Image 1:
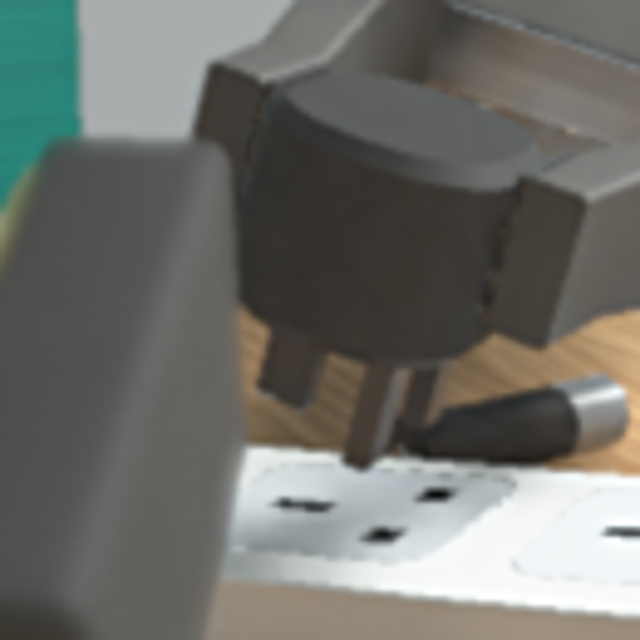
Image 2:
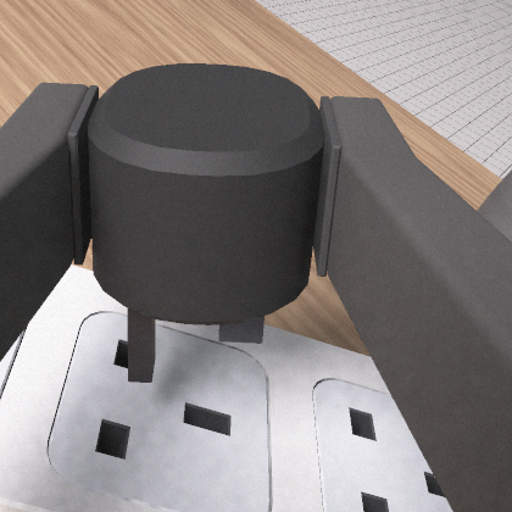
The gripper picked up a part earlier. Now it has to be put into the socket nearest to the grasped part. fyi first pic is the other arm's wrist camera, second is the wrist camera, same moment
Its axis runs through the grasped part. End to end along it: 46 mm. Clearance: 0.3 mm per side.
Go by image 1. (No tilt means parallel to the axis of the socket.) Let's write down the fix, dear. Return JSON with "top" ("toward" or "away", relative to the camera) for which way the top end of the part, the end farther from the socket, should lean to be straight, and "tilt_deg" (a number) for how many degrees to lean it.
{"top": "away", "tilt_deg": 9}
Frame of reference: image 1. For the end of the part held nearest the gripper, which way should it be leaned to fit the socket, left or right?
left
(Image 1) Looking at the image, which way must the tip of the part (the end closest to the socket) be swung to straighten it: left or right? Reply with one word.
right
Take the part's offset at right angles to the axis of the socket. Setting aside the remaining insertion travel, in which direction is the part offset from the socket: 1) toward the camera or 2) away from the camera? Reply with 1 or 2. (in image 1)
1
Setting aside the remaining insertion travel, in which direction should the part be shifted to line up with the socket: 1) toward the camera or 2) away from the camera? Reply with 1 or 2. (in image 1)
2
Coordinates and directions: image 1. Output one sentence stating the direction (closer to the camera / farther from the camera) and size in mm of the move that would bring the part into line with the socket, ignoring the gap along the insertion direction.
Move it 4 mm farther from the camera.
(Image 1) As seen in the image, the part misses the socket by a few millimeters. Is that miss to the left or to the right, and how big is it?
To the left, 2 mm
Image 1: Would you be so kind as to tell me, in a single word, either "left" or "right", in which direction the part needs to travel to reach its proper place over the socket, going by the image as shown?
right
